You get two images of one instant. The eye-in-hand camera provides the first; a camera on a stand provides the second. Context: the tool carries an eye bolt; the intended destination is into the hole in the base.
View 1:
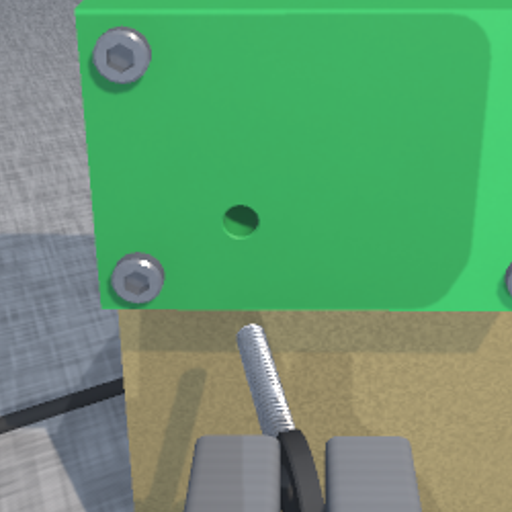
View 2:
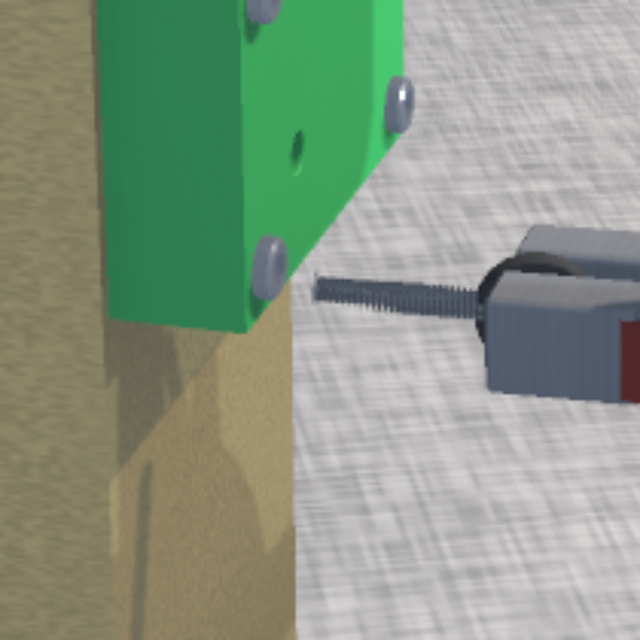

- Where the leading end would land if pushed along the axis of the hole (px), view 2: (302, 287)

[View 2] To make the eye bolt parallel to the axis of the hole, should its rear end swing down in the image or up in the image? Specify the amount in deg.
0 degrees

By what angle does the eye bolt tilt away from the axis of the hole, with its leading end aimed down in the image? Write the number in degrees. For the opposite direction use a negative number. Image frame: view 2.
0

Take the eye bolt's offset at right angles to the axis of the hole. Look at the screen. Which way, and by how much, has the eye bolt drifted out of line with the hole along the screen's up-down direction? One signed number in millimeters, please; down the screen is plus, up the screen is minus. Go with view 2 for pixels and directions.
+14.6 mm

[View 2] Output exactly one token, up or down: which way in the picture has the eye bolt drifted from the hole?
down

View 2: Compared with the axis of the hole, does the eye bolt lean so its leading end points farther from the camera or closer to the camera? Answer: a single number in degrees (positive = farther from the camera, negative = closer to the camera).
-17
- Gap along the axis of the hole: 1.3 mm
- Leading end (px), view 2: (313, 288)

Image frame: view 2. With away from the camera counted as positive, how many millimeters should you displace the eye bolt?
-7.4 mm

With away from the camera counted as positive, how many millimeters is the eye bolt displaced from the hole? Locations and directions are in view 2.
7.4 mm
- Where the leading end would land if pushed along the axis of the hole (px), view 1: (250, 328)
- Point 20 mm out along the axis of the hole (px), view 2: (476, 171)
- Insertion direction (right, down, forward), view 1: [0.01, -0.31, 0.95]
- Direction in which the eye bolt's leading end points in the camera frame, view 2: [-0.99, -0.11, -0.08]
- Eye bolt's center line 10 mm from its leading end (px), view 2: (402, 297)
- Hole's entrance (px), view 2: (297, 153)
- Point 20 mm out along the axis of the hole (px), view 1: (226, 318)
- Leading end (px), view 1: (250, 334)
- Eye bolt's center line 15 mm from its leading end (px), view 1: (277, 425)
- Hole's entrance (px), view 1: (240, 222)
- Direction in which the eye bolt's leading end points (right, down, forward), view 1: [-0.26, -0.41, 0.87]

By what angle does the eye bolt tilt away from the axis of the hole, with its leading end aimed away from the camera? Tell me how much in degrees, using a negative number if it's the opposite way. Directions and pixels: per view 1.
-5

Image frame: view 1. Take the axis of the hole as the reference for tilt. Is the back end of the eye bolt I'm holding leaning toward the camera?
No.

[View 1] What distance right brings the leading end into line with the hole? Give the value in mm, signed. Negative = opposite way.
-3.0

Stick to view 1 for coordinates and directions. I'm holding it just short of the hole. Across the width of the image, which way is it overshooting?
To the right.
